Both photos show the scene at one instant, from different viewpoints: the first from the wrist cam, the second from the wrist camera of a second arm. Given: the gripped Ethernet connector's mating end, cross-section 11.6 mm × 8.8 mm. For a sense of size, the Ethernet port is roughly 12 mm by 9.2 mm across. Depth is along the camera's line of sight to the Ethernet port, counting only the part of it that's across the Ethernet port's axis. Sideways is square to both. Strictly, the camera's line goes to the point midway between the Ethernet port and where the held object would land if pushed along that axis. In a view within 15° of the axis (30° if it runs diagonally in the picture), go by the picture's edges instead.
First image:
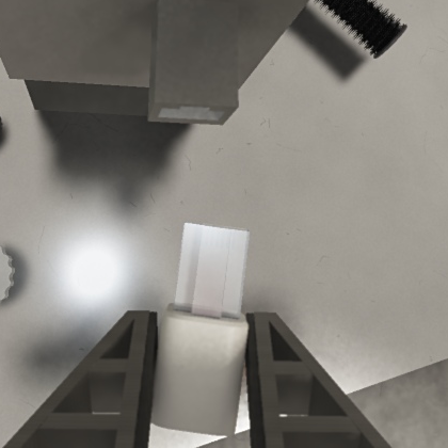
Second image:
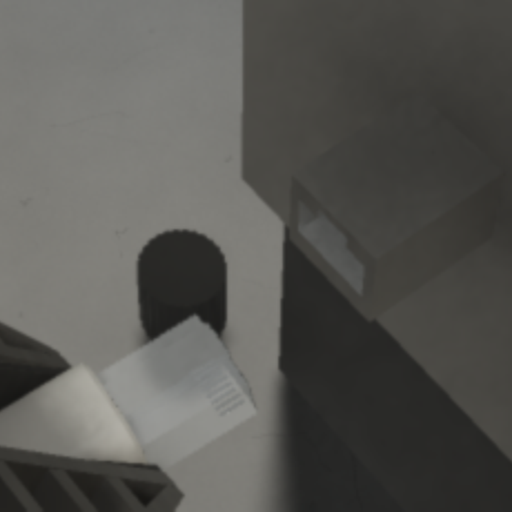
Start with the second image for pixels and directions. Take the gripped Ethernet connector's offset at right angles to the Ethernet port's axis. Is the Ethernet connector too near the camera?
Yes
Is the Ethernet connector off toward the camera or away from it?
toward
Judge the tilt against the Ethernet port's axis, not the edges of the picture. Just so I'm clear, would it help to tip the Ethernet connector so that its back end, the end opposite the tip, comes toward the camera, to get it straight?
Yes
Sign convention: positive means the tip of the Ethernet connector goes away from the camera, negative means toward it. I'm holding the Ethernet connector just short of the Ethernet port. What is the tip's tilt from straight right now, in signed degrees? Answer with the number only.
-8
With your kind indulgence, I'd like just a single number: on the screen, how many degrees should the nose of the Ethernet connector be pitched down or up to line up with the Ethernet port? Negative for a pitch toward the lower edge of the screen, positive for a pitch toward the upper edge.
+3°
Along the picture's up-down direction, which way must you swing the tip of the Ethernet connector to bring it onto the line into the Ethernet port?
Upward
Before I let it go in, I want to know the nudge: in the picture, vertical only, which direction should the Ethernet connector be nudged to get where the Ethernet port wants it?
Up
